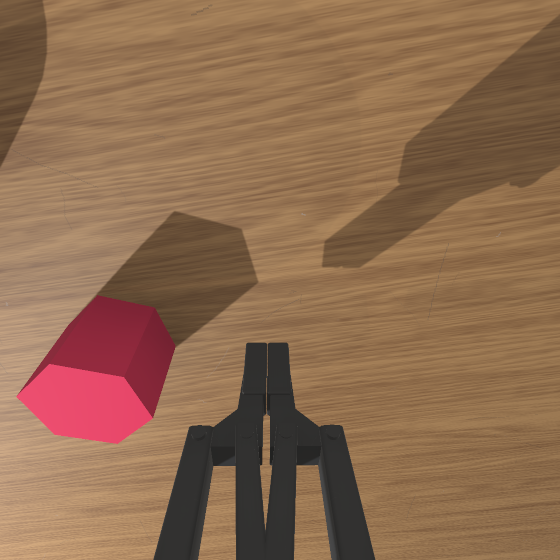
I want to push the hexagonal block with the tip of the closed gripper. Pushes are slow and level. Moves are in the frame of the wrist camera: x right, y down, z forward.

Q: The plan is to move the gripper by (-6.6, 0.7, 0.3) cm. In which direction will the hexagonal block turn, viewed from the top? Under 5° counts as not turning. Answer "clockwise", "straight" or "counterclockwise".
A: counterclockwise
